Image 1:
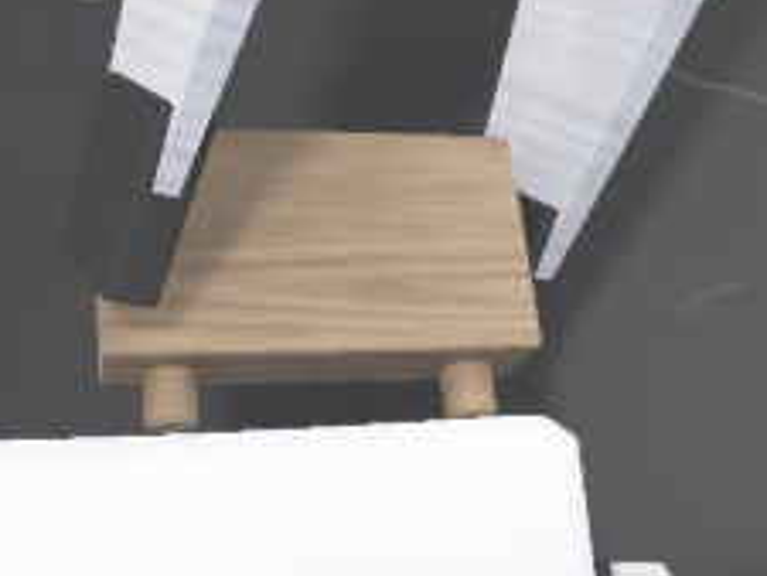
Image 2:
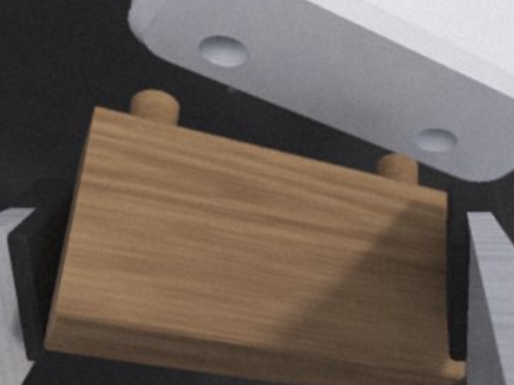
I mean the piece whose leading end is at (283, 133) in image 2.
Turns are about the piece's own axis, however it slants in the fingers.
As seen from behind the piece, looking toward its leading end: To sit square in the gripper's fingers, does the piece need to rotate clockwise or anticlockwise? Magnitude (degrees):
25° anticlockwise
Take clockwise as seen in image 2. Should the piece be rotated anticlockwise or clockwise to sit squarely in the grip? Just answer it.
Anticlockwise
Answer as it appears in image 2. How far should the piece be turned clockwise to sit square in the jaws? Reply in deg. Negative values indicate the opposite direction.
-25
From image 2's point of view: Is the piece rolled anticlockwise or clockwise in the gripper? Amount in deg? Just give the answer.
25° clockwise
